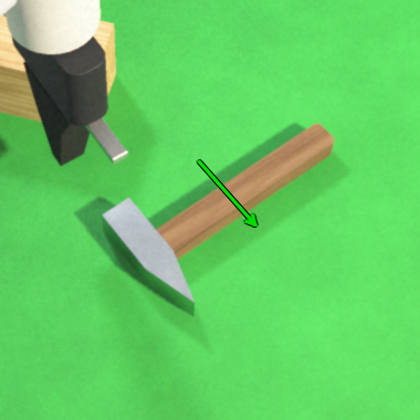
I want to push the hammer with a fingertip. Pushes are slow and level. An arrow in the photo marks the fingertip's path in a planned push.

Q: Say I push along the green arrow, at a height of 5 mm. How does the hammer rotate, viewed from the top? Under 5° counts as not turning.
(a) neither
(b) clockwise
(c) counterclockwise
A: b
